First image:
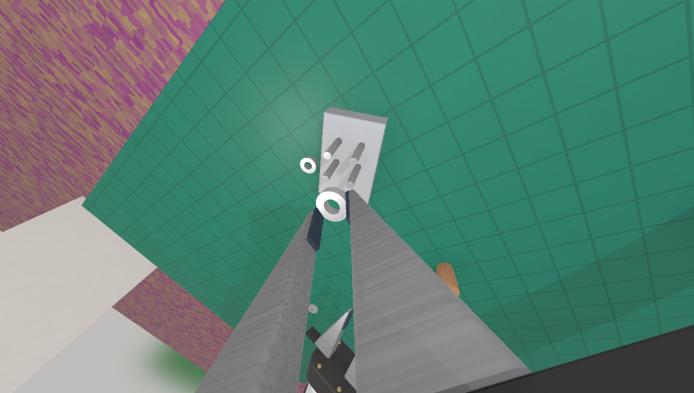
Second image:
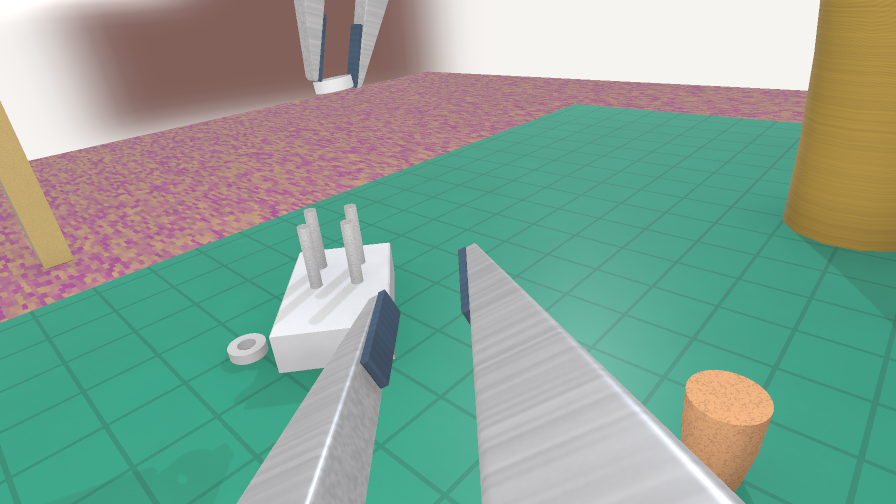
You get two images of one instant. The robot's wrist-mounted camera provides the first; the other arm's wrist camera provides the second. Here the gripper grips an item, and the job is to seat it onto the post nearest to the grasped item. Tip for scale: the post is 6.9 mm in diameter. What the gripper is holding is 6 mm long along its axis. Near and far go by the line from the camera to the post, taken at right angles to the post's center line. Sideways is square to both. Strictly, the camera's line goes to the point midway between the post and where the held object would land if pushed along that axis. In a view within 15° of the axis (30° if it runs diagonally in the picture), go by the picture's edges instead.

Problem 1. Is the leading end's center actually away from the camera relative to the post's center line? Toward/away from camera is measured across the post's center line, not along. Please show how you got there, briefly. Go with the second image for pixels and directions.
The second image: leading end at [335, 90], post at [349, 206]
The first image: leading end at [335, 201], post at [353, 161]
Let g be the gap along the axis, d the offset away from the second image's camera, and s the offset to the right in the second image
s ≈ 3.0 mm
In the second image it looks 60.6 mm out along the axis: 0.94 g + 0.35 d = 60.6
In the first image it looks 25.8 mm out along the axis: 0.46 g - 0.81 d - 0.36 s = 25.8
Solving: g = 63.4 mm, d = 2.8 mm
Answer: Yes
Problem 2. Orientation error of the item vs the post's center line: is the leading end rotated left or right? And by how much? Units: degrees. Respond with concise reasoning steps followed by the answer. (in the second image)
Leading end at [335, 90]
10 mm back along its center line: [329, 70]
If it were straight, that would be at [331, 70]
The difference has a component of 1.9 px left
At about 1.97 px/mm, that's 1.9 / 1.97 = 1.0 mm
Its back end leans asin(1.0 / 10) = 6° that way, so its leading end points right
Answer: Right, 6°
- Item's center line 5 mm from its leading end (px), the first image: [332, 206]
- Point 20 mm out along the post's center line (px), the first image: [347, 172]
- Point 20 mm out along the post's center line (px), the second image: [343, 172]
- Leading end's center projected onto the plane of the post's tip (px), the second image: [354, 203]
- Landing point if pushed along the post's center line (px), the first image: [357, 158]
